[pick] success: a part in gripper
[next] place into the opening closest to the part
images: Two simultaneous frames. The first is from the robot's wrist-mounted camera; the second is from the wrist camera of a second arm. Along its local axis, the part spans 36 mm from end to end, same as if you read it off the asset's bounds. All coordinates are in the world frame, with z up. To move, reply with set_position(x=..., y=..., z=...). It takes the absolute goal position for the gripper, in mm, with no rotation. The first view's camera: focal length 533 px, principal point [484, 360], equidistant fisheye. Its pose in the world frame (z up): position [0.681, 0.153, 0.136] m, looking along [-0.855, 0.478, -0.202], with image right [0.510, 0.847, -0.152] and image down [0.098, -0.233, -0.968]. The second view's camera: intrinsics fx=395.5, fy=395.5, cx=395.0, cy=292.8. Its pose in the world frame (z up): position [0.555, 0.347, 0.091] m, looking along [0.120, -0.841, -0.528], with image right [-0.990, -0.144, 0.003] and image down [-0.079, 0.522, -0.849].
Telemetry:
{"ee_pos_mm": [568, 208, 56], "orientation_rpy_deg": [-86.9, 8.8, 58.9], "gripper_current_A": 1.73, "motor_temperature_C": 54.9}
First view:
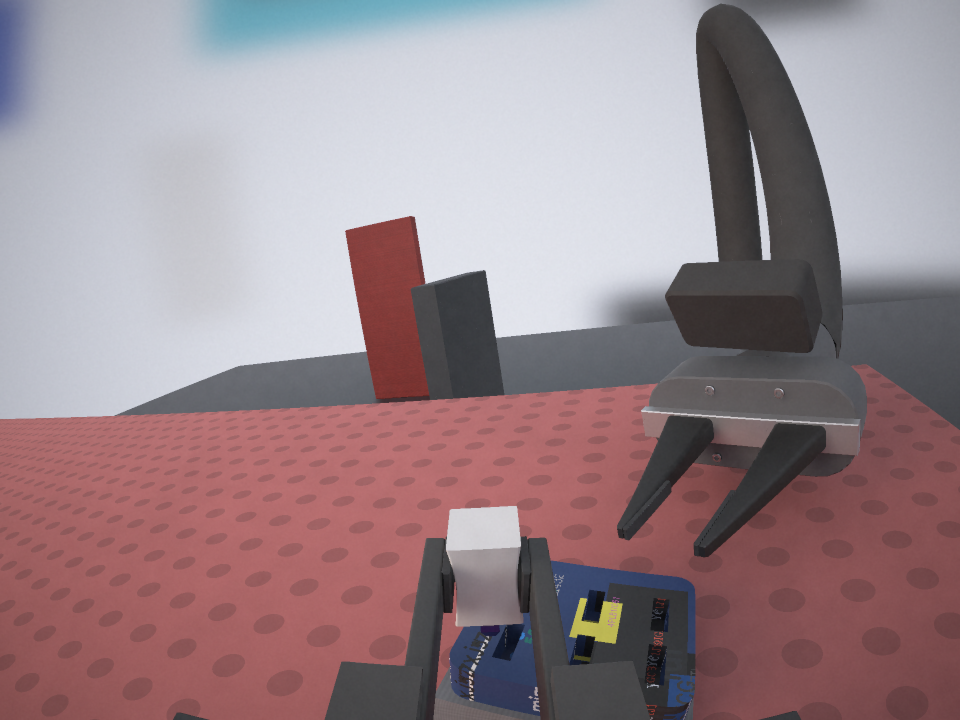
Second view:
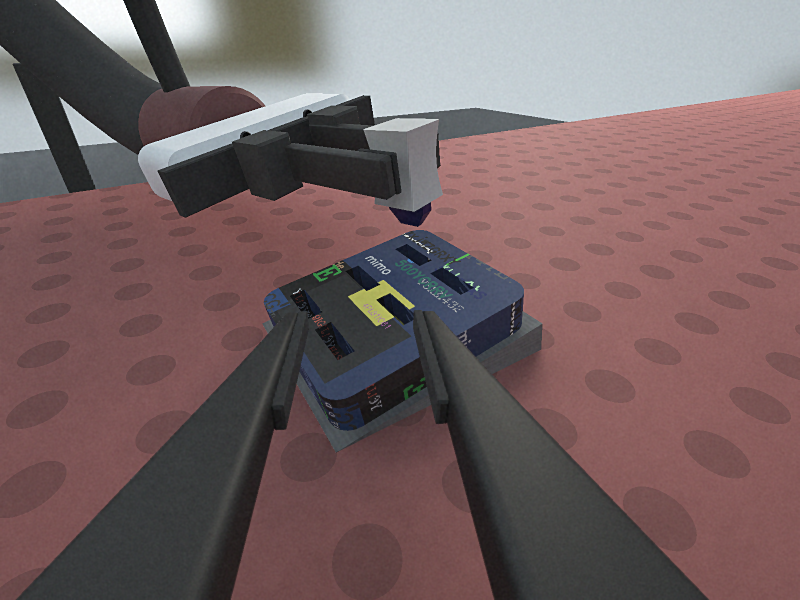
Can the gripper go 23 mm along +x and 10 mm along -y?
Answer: set_position(x=591, y=198, z=56)
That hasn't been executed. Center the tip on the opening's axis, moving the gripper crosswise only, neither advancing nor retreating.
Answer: set_position(x=568, y=215, z=55)
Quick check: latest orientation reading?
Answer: [-86.9, 8.8, 58.9]
